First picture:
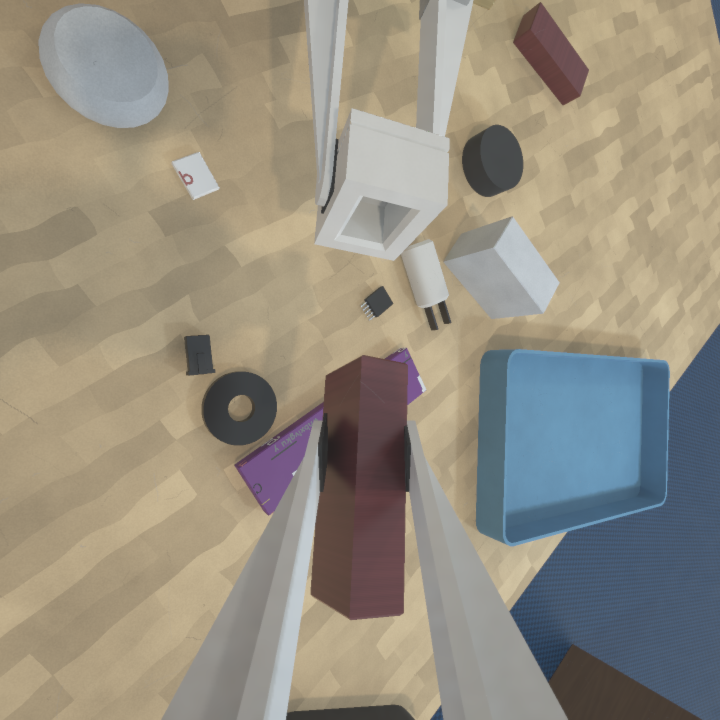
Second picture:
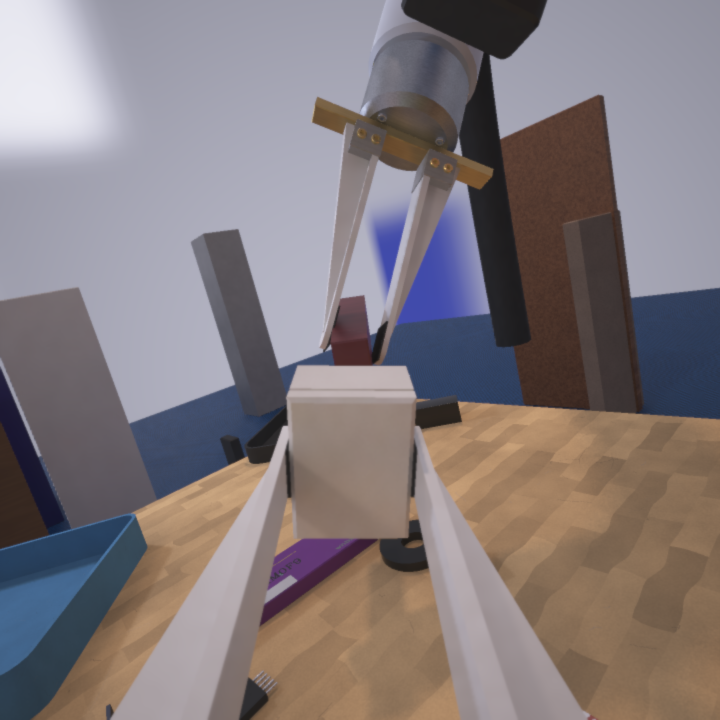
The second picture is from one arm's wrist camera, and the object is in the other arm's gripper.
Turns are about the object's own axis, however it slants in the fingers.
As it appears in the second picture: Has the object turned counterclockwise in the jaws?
yes
